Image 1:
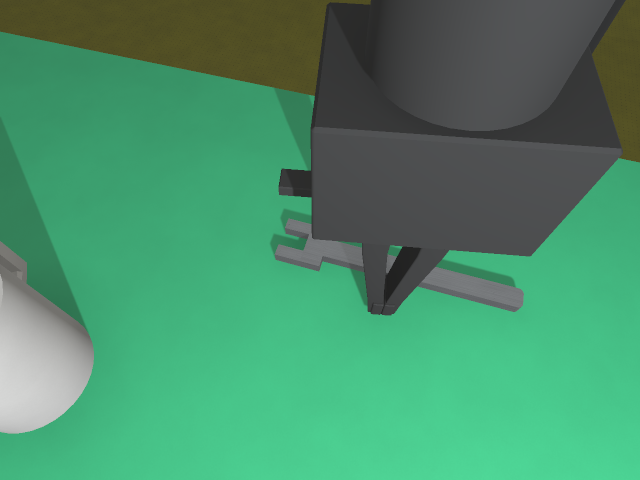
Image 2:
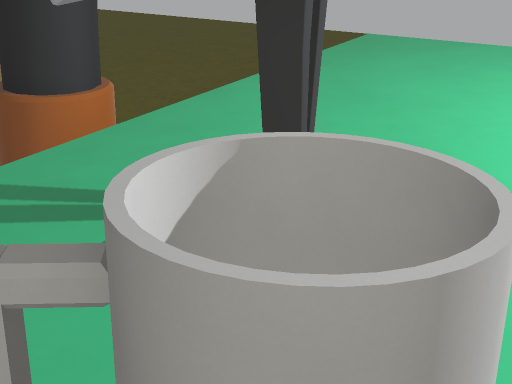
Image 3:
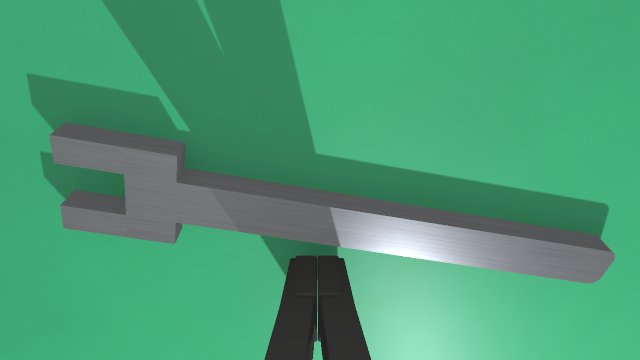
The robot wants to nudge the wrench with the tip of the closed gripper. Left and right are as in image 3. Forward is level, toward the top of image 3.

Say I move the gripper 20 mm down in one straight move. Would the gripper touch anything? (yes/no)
yes
